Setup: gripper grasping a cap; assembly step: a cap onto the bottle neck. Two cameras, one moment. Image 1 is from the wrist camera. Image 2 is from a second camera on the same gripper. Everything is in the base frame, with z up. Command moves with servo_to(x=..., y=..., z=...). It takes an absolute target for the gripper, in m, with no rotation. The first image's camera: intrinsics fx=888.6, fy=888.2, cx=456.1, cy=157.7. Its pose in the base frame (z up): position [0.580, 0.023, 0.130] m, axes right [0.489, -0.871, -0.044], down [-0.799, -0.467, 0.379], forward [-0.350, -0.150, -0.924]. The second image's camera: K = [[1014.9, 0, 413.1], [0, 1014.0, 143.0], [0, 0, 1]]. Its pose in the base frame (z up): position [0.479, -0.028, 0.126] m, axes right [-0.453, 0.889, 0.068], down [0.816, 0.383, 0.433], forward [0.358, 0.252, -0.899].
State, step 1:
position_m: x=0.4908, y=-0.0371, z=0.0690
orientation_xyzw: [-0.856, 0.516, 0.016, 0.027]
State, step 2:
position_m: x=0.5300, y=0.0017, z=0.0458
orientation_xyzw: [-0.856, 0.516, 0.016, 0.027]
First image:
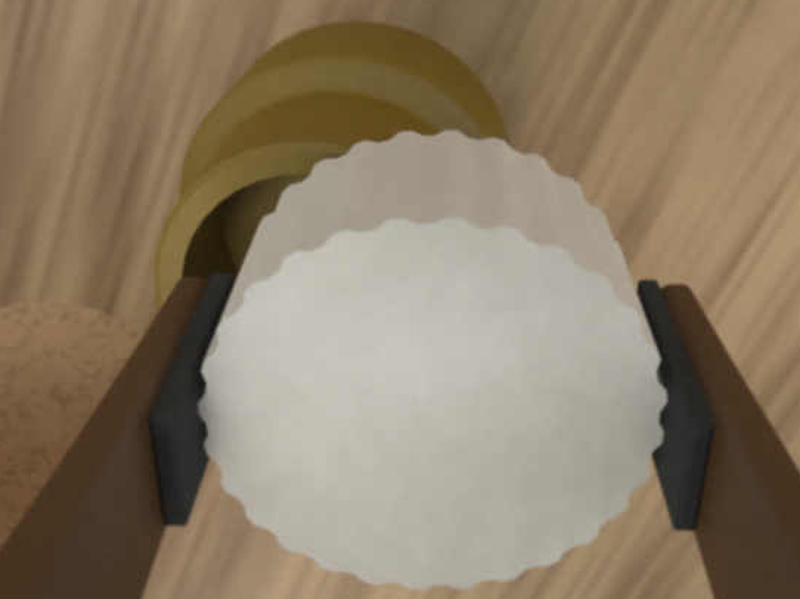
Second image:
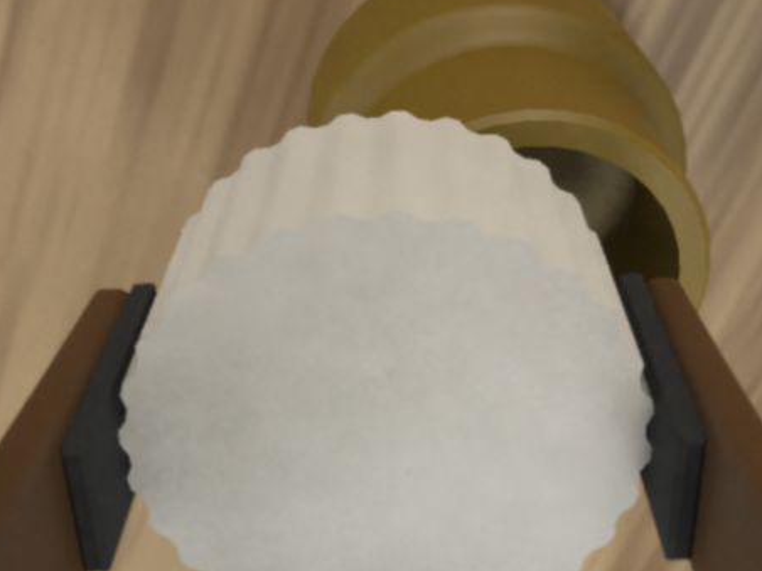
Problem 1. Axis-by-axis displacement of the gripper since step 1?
x=0.0392, y=0.0388, z=-0.0232
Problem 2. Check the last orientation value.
[-0.856, 0.516, 0.016, 0.027]
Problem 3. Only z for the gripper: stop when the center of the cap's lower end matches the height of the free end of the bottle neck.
servo_to(x=0.5300, y=0.0017, z=0.0433)
